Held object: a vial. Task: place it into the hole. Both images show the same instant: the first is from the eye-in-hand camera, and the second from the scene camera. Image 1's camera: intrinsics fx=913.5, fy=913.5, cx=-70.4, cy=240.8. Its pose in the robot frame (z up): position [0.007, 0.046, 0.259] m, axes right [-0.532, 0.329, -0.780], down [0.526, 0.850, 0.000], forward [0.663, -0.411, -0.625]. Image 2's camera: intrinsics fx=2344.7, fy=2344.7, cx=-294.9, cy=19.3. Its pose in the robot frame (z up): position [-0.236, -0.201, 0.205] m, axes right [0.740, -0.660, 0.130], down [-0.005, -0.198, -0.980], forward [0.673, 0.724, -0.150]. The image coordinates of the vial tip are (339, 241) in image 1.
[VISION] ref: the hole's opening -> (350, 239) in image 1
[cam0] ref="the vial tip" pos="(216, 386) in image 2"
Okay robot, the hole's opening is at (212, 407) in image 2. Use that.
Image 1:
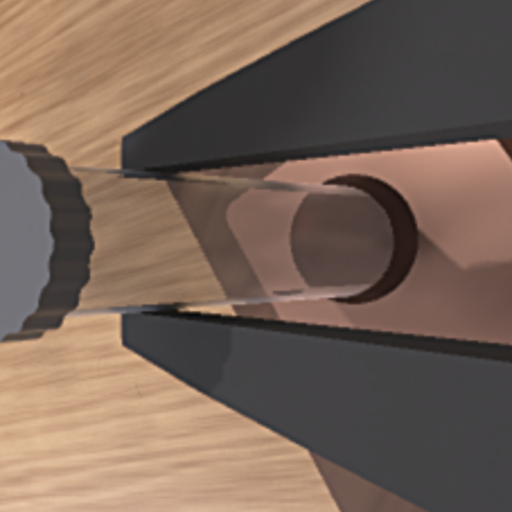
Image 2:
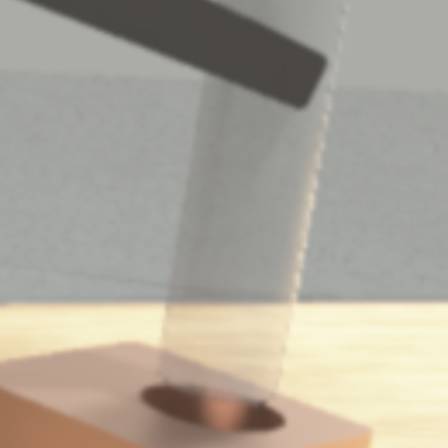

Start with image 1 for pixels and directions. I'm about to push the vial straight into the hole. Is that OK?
Yes. It's lined up and straight, so slide it straight in.
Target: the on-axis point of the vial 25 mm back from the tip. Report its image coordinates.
(261, 241)
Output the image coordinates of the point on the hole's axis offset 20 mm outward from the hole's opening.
(290, 239)
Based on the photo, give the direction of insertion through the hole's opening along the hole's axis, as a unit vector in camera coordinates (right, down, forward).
[0.78, 0.00, 0.63]
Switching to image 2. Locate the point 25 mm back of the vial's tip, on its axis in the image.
(241, 234)
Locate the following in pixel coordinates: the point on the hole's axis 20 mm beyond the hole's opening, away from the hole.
(232, 286)
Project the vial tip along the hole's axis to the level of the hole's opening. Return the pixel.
(212, 406)
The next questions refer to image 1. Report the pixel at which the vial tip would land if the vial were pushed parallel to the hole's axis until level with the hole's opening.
(349, 241)
